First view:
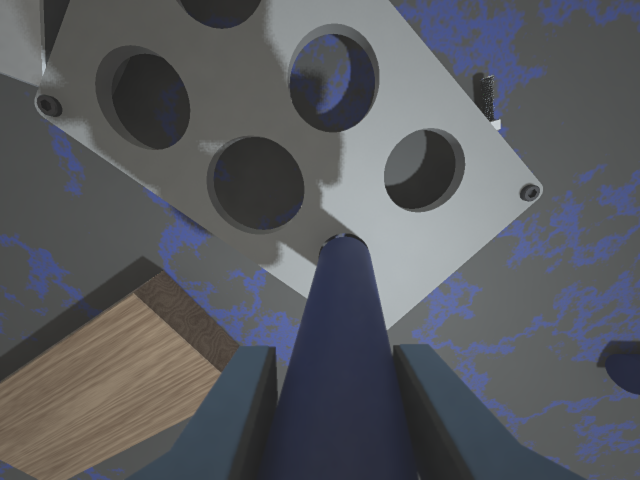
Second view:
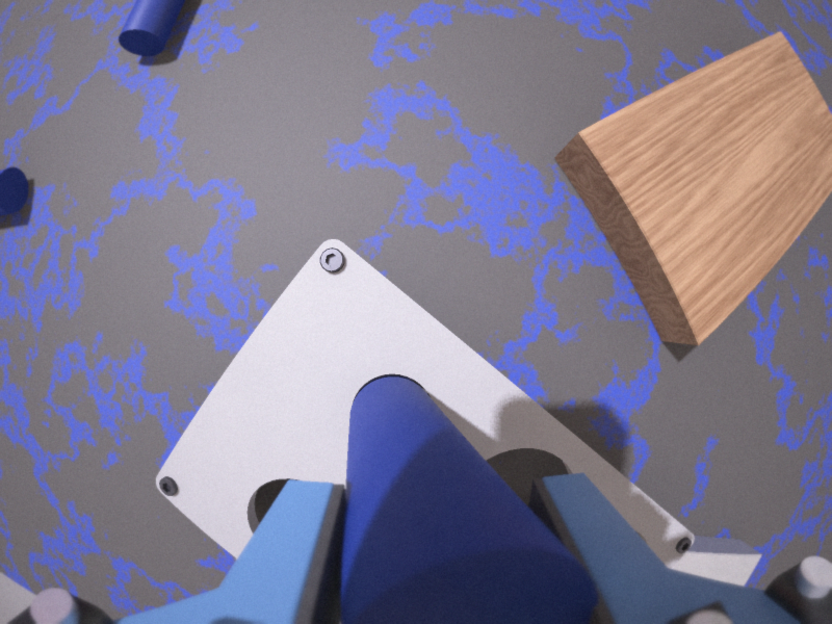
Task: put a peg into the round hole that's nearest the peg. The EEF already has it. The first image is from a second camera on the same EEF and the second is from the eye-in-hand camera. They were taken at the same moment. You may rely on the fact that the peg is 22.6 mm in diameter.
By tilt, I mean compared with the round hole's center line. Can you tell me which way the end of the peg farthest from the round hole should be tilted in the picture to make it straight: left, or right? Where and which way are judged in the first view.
Right
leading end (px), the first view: (344, 260)
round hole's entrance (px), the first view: (344, 257)
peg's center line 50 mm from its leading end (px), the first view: (341, 354)
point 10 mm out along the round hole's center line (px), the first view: (346, 267)
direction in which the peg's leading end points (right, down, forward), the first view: [0.12, -0.35, 0.93]
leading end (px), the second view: (392, 418)
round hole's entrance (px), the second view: (392, 415)
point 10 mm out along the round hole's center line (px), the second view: (391, 425)
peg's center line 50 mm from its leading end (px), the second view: (422, 505)
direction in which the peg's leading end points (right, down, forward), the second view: [-0.14, 0.00, 0.99]
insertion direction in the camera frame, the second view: [-0.01, -0.01, 1.00]
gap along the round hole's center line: 3.7 mm
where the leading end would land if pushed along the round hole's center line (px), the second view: (393, 414)
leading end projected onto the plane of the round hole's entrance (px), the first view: (343, 257)
